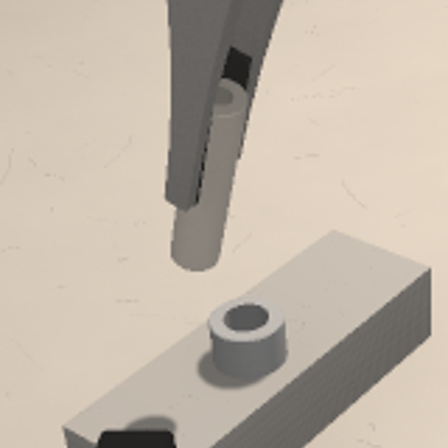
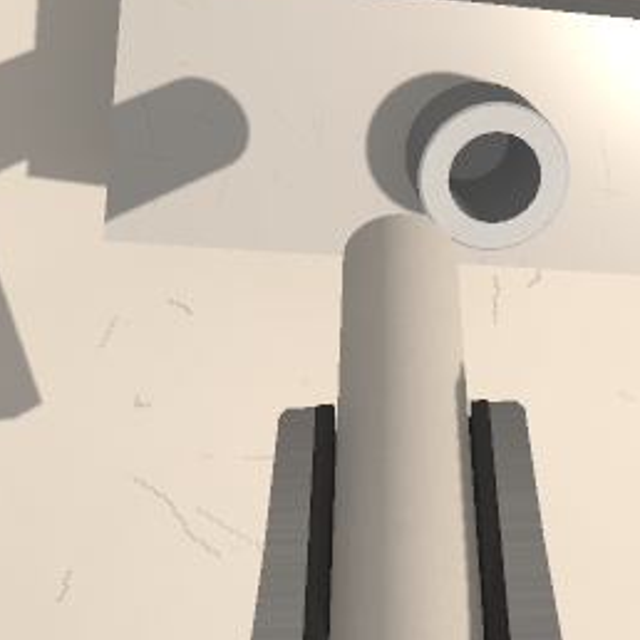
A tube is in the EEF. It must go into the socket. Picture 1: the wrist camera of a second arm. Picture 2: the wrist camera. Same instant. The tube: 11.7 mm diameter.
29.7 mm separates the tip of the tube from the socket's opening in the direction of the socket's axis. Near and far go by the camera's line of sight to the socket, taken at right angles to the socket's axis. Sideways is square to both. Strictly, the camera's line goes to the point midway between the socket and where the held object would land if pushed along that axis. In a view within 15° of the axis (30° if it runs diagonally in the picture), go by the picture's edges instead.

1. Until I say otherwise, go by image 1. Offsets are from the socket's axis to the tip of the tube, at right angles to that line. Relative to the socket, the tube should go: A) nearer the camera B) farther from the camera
B
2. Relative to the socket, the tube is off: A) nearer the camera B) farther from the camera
A
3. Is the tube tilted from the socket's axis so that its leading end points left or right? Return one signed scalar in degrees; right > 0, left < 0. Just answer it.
-11
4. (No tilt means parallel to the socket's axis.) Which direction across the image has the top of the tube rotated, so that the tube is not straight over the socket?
Right
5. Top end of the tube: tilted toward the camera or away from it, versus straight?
Toward
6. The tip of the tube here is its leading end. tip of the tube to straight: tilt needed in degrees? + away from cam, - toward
-18°
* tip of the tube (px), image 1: [195, 252]
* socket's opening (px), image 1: [246, 317]
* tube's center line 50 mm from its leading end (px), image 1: [219, 99]
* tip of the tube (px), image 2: [400, 259]
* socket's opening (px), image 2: [495, 177]
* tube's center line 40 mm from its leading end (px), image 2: [405, 579]
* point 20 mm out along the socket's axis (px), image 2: [529, 226]
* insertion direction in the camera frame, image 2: [-0.20, -0.24, 0.95]
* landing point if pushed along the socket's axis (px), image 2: [369, 180]
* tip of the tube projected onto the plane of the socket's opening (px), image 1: [208, 351]
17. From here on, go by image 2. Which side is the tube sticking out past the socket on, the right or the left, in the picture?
left
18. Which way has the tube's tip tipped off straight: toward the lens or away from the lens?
Toward the lens, by 15°.
